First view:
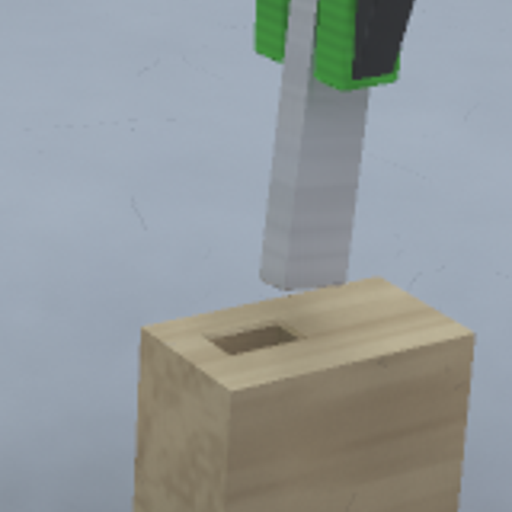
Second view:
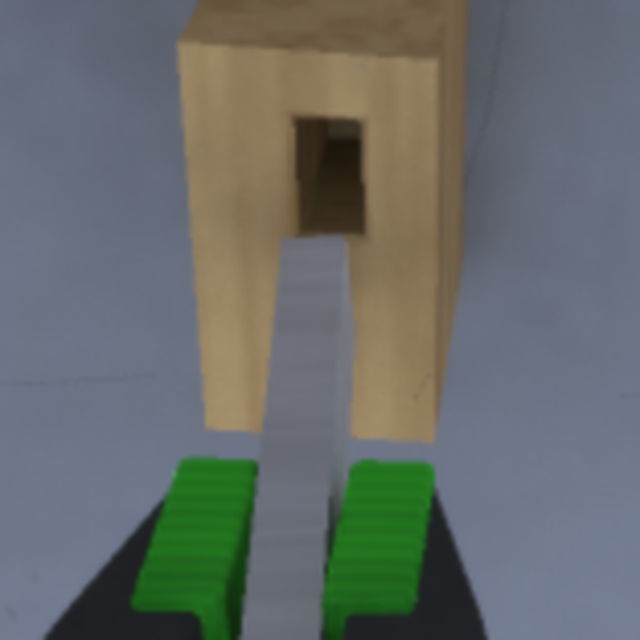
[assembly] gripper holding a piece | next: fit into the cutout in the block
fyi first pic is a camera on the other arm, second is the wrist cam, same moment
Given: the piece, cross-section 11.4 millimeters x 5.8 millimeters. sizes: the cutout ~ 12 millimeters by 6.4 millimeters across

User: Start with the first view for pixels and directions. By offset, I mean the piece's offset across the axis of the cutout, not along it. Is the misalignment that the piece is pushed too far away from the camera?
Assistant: Yes
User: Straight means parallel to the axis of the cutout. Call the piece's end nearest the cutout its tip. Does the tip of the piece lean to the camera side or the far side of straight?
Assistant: It leans to the camera side, by 8°.
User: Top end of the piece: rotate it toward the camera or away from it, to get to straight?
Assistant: Toward
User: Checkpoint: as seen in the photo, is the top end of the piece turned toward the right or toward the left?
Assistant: right
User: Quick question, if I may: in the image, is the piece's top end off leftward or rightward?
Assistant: It is off 3° rightward.
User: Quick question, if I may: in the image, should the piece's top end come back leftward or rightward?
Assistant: It should come back 3° leftward.
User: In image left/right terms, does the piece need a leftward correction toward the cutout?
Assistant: Yes
